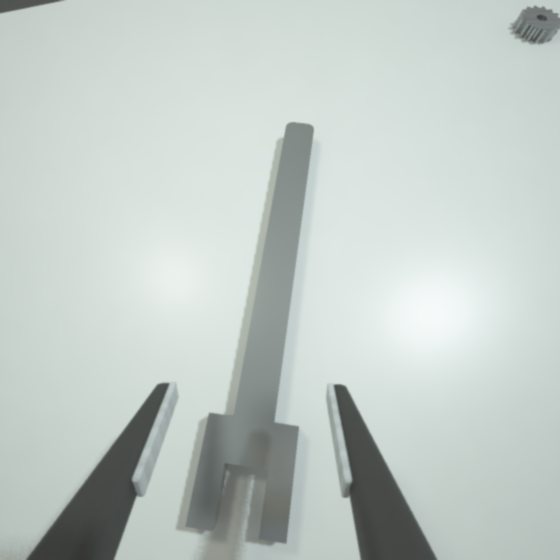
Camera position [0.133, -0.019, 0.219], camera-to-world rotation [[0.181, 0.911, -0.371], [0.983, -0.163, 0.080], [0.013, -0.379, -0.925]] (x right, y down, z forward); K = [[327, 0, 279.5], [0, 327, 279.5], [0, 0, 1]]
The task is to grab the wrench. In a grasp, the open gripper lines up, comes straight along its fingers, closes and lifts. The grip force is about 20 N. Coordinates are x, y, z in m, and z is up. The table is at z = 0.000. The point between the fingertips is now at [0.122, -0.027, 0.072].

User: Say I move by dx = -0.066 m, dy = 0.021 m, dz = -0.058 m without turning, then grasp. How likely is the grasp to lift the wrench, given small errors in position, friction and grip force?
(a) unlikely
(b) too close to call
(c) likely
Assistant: b
